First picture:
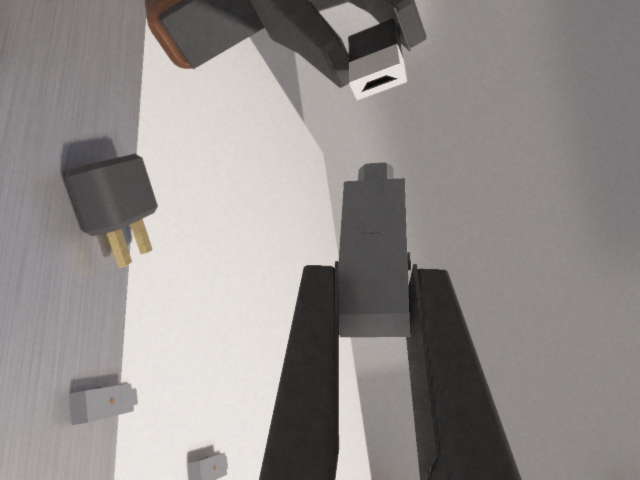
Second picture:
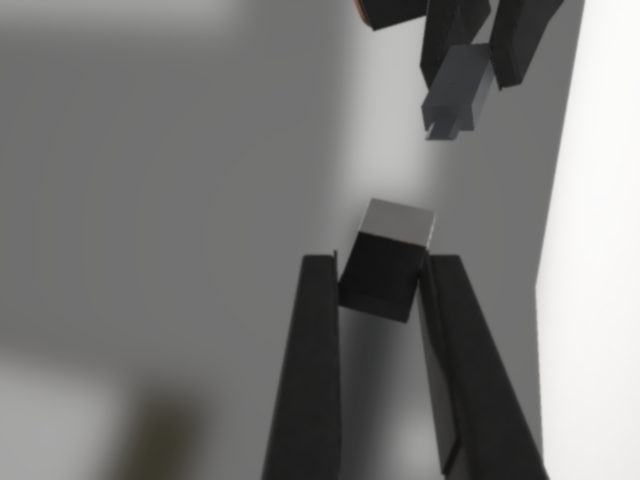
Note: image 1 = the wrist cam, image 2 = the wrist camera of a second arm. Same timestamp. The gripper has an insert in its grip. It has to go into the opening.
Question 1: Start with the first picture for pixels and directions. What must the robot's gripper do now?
Swing the insert's rear end 3 degrees right and 2 degrees closer to the camera, pivoting on its tip. Twist it 16 degrees counterclockwise, as seen from its rear end. Move the insert 2.1 mm right and 2.3 mm closer to the camera. Then push it straight in.
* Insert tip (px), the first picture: (375, 164)
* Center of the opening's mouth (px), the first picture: (378, 82)
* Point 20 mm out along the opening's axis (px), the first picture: (382, 130)
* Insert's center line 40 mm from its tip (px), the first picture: (373, 319)
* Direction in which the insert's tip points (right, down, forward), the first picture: [0.07, -0.75, 0.66]
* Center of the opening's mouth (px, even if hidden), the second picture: (401, 214)
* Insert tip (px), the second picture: (439, 138)
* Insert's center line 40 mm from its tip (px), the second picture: (473, 58)
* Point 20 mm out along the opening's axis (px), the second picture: (421, 154)
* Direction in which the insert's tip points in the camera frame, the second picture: [-0.37, 0.67, -0.64]
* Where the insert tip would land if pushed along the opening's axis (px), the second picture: (413, 222)
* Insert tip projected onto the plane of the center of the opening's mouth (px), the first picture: (370, 91)

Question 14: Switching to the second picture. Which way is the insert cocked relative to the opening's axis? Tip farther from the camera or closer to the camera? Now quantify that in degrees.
Closer, 1 degree

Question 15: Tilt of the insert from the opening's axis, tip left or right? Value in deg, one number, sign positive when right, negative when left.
-4

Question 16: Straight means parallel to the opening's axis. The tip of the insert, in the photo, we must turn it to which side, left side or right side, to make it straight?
right
